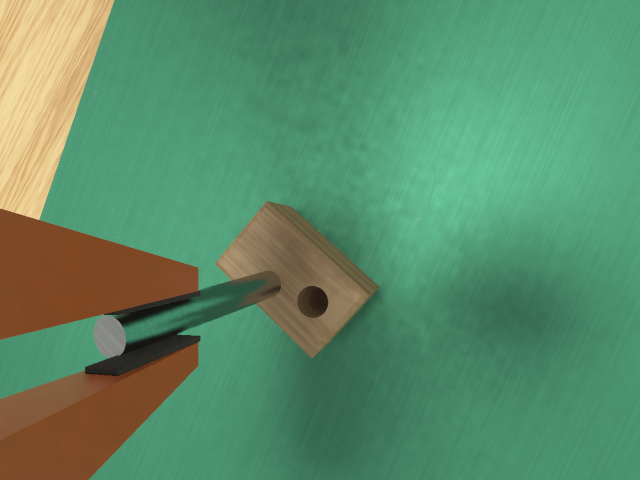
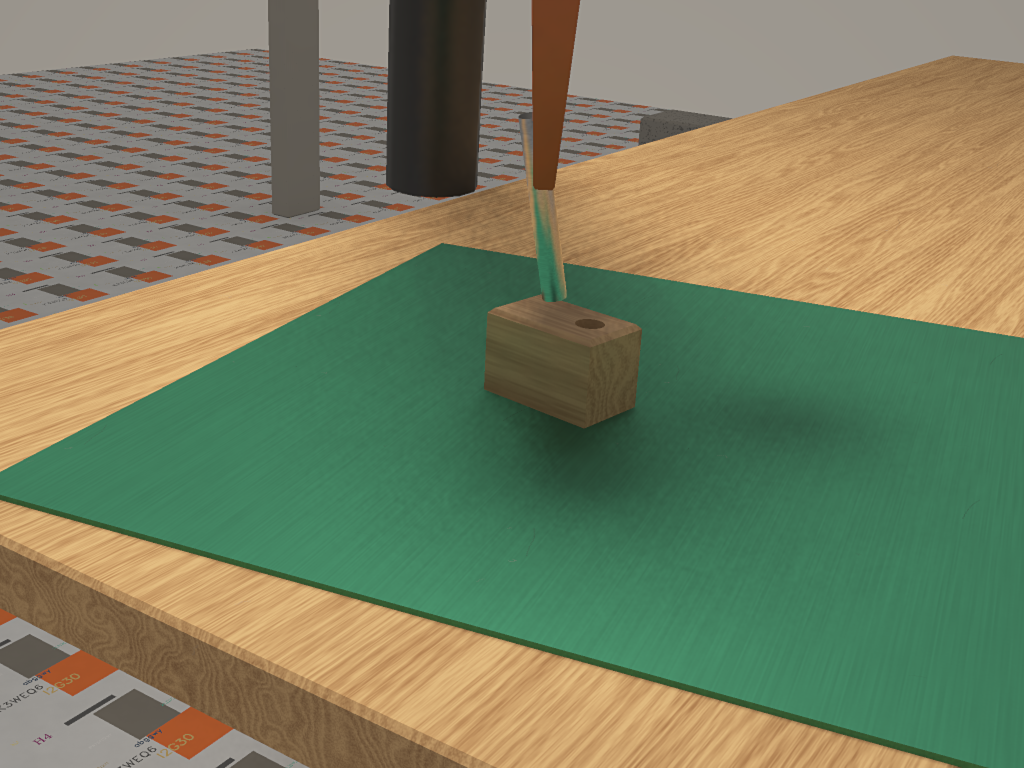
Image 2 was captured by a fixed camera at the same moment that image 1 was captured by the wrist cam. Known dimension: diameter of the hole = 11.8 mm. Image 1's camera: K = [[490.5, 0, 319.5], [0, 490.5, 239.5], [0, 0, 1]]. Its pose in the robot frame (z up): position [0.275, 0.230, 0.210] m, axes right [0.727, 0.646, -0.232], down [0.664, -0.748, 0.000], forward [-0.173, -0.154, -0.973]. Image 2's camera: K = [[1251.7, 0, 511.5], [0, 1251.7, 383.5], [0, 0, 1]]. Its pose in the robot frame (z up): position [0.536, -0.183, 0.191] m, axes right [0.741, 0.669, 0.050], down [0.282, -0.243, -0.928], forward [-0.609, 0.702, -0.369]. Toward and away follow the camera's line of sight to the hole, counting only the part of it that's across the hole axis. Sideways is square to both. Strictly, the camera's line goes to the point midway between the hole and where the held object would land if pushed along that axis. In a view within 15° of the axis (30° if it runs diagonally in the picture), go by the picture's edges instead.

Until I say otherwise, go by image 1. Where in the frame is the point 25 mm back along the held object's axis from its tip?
x=229, y=297
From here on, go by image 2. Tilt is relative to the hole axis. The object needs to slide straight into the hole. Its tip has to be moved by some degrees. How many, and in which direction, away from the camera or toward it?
5 degrees, toward the camera.
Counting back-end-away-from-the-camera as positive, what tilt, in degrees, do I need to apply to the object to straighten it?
5 degrees
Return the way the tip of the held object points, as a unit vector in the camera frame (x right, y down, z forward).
[0.13, 0.89, 0.44]
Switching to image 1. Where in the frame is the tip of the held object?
x=269, y=284
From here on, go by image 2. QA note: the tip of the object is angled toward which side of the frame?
Right
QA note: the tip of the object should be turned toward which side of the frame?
Left
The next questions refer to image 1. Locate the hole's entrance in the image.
x=312, y=301
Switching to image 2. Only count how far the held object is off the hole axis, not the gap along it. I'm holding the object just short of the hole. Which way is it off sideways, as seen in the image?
Left.
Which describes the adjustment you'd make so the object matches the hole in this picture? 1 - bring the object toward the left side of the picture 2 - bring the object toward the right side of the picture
2
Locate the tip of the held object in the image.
x=554, y=297
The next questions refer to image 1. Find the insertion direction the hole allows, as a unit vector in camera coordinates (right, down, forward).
[0.23, 0.00, 0.97]
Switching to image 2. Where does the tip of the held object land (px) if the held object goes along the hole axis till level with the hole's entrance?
x=553, y=316
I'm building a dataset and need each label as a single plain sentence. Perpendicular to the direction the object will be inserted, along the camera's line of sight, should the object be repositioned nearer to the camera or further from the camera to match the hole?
It should be repositioned nearer to the camera.
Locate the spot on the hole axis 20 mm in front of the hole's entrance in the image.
x=593, y=274
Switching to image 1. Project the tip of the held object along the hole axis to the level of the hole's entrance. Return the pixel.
x=276, y=282
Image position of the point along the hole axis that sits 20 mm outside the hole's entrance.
x=297, y=309
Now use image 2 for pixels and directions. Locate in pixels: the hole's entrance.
x=589, y=323
